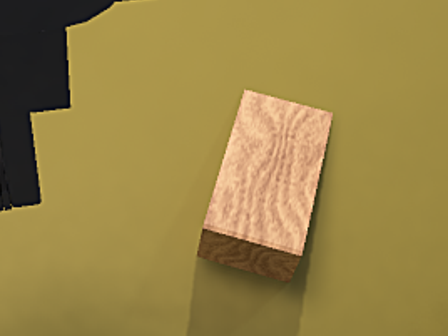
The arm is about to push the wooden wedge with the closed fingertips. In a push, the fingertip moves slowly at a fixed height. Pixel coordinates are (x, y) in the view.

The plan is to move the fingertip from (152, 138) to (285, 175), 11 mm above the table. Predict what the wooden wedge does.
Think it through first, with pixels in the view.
In the view, it goes mostly right.
The center of mass is at (262, 197).
The push's line passes above the center of mass.
Pushing right, above the center of mass, turns it clockwise.
Answer: It slides, and turns clockwise by about 50° (seen from above).
